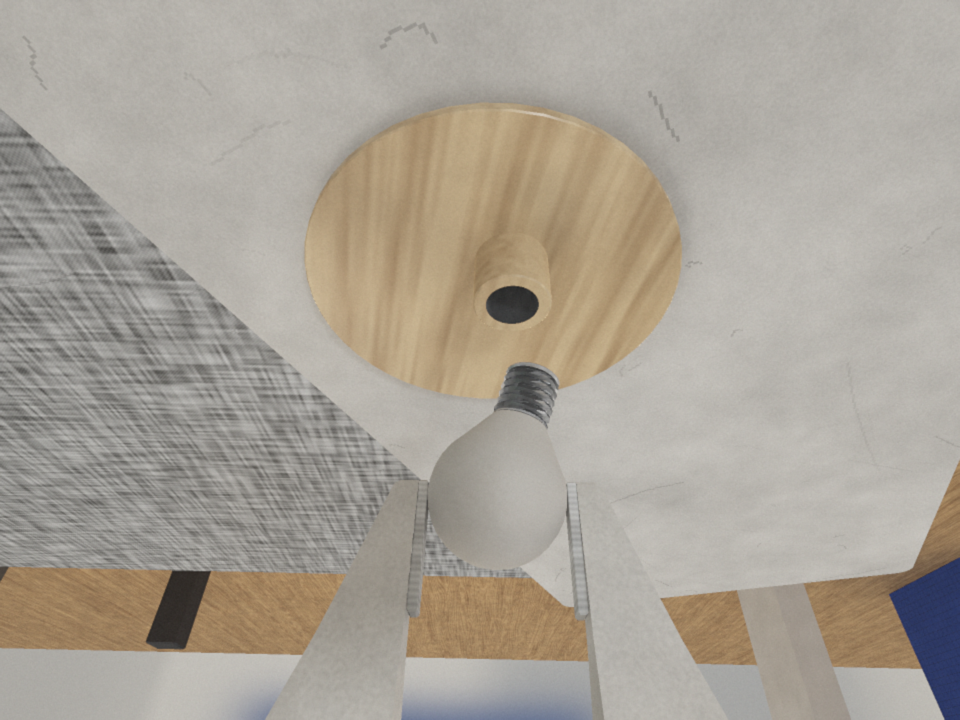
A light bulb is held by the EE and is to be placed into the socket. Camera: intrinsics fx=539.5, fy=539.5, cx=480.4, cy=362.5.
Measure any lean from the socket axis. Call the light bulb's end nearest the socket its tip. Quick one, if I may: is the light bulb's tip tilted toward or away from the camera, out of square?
Toward
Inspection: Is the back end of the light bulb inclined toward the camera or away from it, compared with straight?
The back end is inclined 7° away from the camera.
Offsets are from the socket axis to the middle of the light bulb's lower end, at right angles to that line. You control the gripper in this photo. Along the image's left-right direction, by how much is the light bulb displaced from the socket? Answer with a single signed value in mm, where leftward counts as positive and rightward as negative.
-4 mm
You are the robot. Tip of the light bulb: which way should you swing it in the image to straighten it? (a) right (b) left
b
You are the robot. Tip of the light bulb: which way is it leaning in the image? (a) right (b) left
a
